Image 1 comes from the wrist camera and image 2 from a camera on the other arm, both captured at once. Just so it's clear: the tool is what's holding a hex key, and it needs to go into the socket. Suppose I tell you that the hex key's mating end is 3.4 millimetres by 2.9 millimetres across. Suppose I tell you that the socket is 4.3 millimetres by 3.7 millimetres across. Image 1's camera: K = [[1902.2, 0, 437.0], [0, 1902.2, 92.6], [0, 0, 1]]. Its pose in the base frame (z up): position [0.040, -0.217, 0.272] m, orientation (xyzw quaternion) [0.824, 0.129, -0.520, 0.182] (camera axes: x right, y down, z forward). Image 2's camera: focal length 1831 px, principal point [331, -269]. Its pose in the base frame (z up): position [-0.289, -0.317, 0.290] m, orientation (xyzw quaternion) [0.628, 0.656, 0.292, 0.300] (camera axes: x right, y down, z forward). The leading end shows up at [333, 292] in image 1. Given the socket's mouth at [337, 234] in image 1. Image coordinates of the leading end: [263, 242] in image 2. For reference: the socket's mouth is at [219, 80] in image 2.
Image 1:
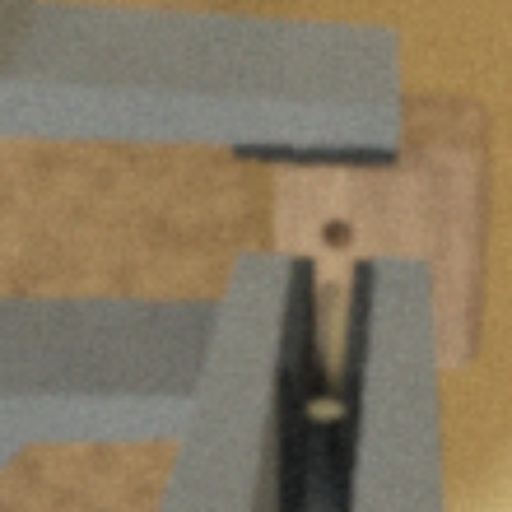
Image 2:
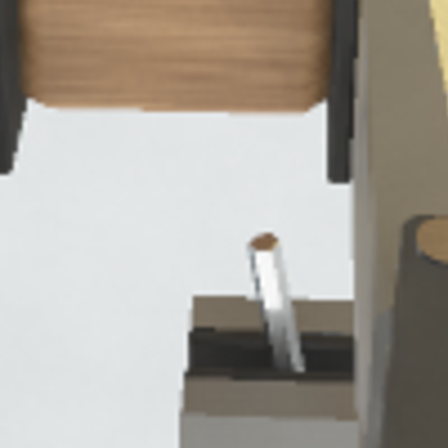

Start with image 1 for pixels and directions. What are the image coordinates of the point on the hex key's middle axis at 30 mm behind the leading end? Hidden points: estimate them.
[325, 422]
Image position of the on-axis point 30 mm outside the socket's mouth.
[318, 387]
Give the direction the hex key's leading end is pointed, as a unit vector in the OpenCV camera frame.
[-0.03, -0.28, 0.96]
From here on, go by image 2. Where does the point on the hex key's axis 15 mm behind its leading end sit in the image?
[284, 353]
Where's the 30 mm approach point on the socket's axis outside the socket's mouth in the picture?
[215, 325]
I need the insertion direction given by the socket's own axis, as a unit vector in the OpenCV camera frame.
[0.04, -0.92, -0.40]
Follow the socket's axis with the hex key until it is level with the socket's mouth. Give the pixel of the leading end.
[268, 77]
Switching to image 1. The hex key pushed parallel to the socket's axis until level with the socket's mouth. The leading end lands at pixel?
[344, 198]
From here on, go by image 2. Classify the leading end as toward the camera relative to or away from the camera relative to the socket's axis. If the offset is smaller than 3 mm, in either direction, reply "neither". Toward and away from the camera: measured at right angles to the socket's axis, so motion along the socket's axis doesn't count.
neither
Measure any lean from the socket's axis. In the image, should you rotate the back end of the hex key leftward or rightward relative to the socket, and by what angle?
Leftward, 9.9°
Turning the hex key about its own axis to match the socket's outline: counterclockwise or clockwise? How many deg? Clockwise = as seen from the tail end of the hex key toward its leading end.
Can't tell exactly from this view: somewhere between 12.0° clockwise and 25.0° counterclockwise. A closer look or another angle would help.
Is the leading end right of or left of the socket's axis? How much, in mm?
right, 5 mm
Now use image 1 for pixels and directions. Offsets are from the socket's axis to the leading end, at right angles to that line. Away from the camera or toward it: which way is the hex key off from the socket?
toward
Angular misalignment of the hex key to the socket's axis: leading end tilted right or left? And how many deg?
left, 1.4°
